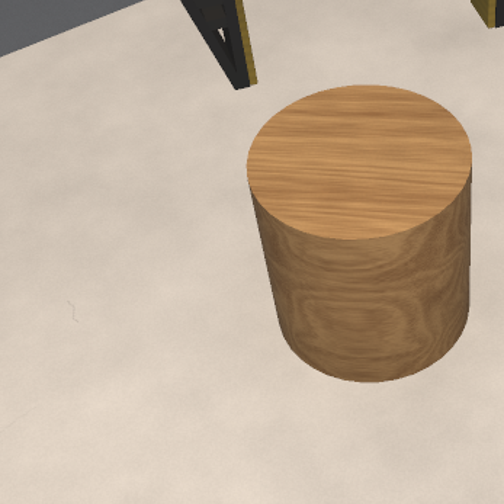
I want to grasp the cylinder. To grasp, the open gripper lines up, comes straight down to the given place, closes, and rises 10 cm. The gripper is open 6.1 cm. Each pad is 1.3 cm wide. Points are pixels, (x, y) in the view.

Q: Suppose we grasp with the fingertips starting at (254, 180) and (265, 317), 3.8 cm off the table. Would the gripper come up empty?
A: Yes.
